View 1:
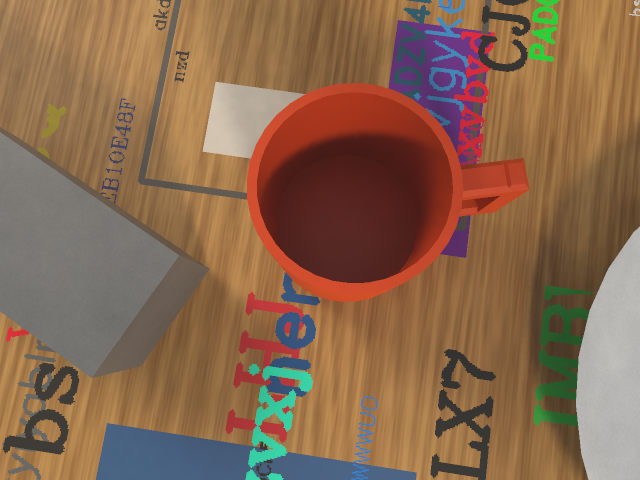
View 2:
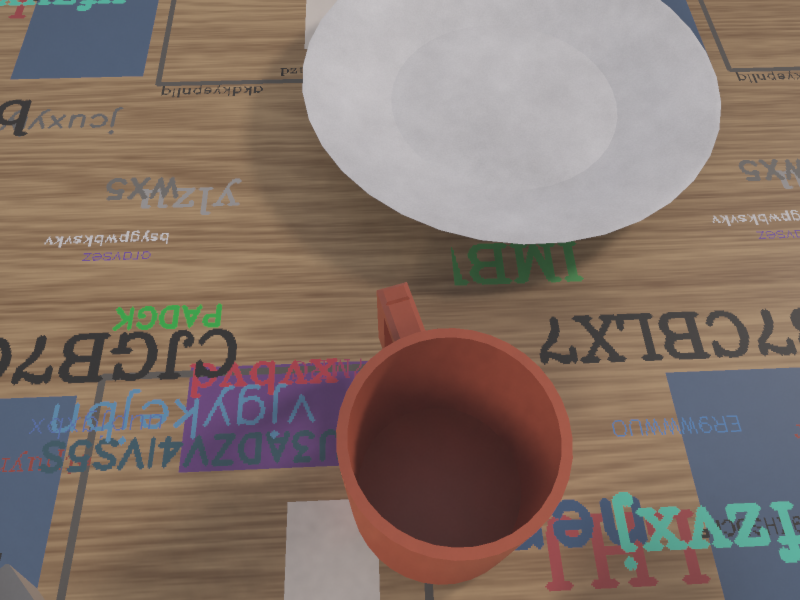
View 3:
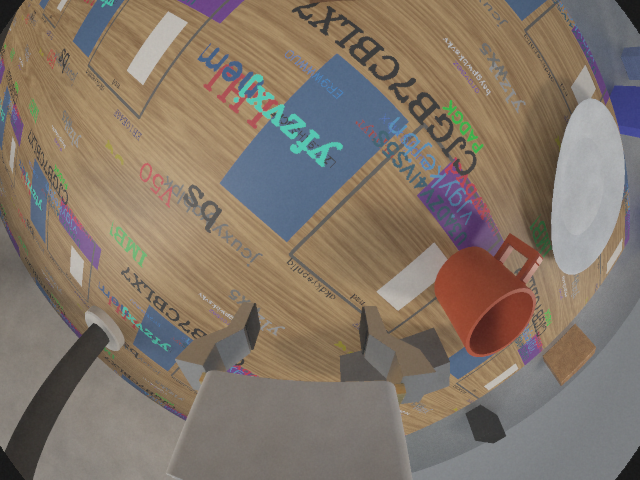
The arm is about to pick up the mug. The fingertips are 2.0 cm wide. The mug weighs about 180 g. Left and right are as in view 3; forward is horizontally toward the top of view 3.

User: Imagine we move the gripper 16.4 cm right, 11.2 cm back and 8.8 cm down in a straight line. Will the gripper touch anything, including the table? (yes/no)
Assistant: yes
